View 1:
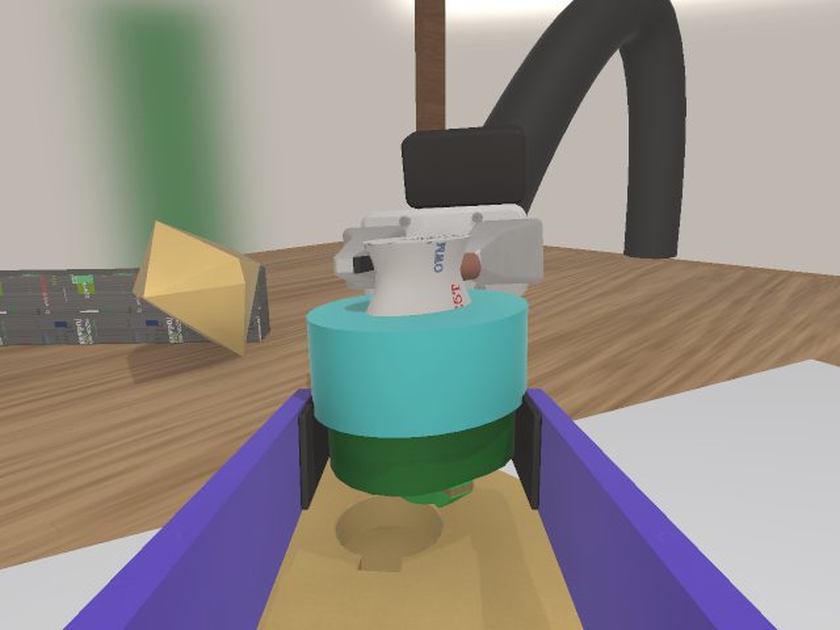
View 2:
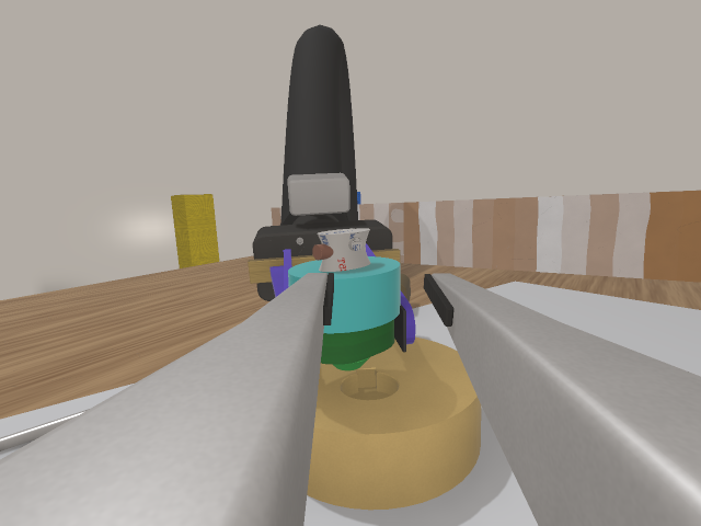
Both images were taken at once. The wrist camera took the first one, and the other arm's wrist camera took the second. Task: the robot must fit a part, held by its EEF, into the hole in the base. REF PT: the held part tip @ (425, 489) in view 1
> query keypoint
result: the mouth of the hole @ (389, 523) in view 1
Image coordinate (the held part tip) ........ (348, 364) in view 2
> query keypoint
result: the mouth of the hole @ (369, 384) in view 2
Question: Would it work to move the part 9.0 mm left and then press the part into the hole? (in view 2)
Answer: Not yet. That move goes the wrong way. Tilt the part's top 2.1 degrees away from the camera, pivoting on its bottom. Turn it 37.5 degrees clockwise, as seen from its top. Move the part 9.0 mm right. Then guide it straight in.
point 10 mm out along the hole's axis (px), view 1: (388, 486)
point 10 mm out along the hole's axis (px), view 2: (368, 363)
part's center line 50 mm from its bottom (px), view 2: (345, 253)
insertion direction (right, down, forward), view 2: [0.04, 0.99, 0.16]
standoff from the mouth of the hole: 10.1 mm
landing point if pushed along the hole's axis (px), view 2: (349, 385)
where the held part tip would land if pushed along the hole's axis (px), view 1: (425, 526)
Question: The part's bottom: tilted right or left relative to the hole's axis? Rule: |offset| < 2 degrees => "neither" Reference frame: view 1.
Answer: neither
